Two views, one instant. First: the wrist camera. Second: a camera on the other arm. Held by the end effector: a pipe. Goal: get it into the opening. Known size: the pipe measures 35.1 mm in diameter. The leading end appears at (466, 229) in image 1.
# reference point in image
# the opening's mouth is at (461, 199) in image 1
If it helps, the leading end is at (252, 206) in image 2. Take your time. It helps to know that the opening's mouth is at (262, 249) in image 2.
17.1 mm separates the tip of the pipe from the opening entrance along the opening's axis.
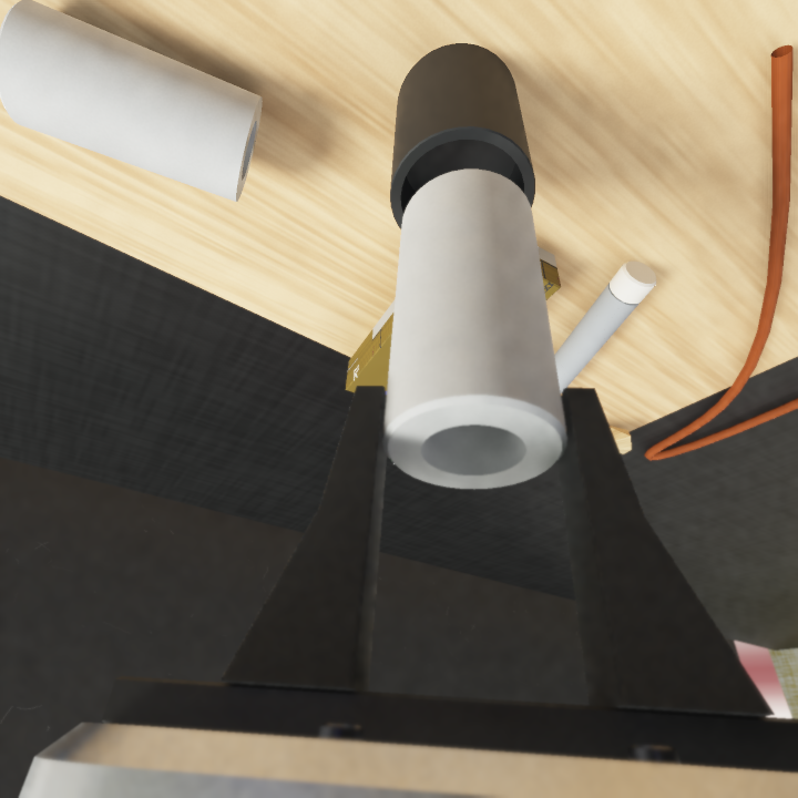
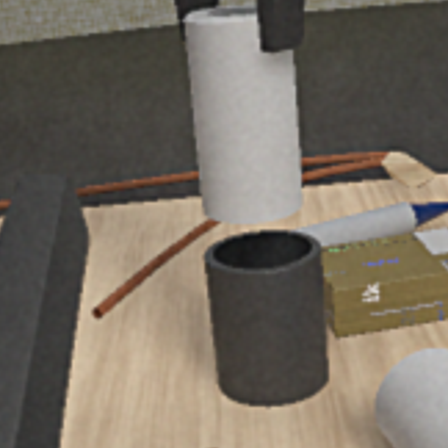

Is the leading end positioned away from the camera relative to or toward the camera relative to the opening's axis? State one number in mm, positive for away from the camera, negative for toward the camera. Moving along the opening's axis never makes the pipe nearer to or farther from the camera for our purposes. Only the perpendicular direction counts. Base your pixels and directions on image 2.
-1.0
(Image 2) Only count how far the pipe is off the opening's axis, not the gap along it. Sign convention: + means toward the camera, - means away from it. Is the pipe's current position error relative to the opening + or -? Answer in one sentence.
The error is +.
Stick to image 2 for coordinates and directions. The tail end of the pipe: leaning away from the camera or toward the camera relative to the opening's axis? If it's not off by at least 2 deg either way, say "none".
none
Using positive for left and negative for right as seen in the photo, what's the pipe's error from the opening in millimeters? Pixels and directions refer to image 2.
+2.0 mm
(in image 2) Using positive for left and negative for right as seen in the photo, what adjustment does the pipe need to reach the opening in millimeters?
-2.0 mm
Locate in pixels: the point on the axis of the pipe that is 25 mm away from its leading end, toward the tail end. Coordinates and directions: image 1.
(468, 294)
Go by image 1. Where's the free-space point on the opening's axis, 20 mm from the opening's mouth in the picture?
(464, 243)
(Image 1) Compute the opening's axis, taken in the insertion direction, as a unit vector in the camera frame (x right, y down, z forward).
[0.04, -0.82, 0.58]
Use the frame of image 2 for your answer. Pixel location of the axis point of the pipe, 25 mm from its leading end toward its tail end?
(247, 137)
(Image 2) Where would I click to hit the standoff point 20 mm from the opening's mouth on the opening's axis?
(257, 196)
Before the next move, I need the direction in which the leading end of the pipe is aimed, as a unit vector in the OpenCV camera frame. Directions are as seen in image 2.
[0.09, 0.95, 0.32]
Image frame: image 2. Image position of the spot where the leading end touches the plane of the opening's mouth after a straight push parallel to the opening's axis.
(256, 251)
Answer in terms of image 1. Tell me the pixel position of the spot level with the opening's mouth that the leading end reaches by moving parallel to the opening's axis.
(463, 192)
